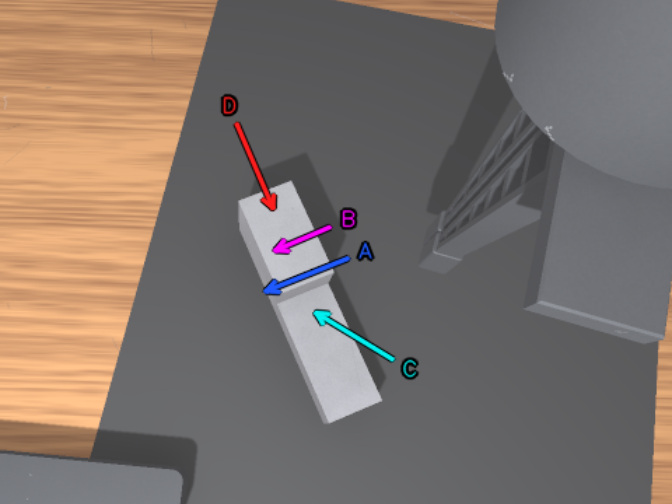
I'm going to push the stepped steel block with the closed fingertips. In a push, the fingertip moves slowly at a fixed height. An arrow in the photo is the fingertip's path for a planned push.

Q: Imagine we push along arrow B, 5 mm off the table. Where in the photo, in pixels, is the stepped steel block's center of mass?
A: [298, 288]

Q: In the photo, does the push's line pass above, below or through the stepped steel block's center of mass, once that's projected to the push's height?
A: Above it

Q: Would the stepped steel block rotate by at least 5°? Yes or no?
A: Yes
